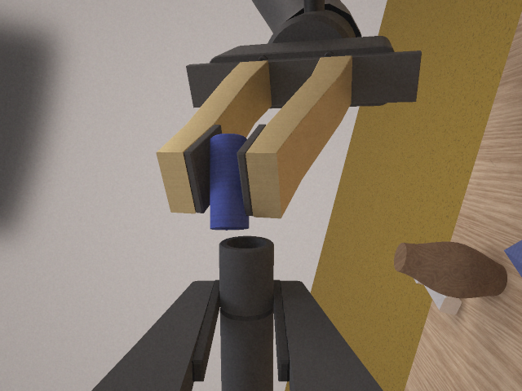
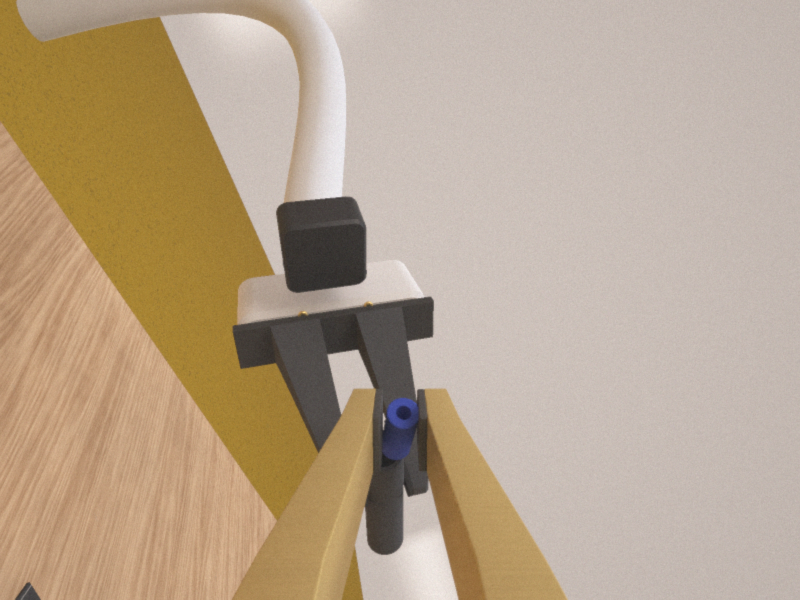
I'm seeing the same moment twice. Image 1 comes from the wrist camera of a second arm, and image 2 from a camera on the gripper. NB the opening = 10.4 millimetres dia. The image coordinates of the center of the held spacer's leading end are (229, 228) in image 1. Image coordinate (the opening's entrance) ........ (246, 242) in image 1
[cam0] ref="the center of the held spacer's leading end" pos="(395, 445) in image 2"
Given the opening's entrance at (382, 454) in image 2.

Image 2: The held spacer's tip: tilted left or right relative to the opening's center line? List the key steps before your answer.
Tip at (395, 445)
20 mm back along its center line: (402, 418)
If it were straight, that would be at (395, 401)
The difference has a component of 6.3 px right
At about 3.22 px/mm, that's 6.3 / 3.22 = 2.0 mm
Its rear end leans asin(2.0 / 20) = 6° that way, so its tip points left
Answer: Left
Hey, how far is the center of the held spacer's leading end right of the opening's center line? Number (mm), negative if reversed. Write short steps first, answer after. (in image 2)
Tip at (395, 445), opening at (382, 454)
Gap along the axis ≈ 3.6 mm
Pushed straight in, it lands at (395, 452)
Its miss has a component of 12.8 px right
Scale that way ≈ 2.95 px/mm
Offset = 12.8 / 2.95 = 4.3 mm
Answer: +4.3
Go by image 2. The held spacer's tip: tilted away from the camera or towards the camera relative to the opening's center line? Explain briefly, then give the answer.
Tip at (395, 445)
20 mm back along its center line: (402, 418)
If it were straight, that would be at (395, 401)
The difference has a component of 14.6 px towards the camera
At about 2.34 px/mm, that's 14.6 / 2.34 = 6.2 mm
Its rear end leans asin(6.2 / 20) = 18° that way, so its tip points away from the camera
Answer: Away
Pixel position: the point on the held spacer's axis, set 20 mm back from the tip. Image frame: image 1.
(229, 154)
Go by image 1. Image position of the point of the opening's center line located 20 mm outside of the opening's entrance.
(245, 165)
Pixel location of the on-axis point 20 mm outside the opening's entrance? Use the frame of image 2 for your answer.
(381, 411)
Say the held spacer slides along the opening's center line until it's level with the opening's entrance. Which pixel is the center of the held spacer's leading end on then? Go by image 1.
(229, 242)
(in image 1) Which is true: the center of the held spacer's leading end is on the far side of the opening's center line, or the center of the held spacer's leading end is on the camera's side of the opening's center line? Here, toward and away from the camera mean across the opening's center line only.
Far side
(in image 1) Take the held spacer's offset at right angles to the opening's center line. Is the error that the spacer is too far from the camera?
Yes
